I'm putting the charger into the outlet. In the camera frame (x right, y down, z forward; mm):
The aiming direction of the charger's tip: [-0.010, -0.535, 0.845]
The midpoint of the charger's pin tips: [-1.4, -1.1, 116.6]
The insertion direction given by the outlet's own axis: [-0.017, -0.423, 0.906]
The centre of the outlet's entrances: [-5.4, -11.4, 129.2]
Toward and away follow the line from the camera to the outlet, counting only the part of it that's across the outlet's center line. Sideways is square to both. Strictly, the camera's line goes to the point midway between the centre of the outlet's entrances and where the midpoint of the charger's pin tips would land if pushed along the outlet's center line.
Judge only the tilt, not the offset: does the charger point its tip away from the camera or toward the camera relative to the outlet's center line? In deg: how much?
7° toward

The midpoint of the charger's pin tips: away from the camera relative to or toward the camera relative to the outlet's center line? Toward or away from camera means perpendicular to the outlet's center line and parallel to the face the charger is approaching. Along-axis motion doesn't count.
Away

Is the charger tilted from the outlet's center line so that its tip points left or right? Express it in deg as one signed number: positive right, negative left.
0

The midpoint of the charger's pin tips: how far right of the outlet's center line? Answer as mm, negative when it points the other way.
3.9
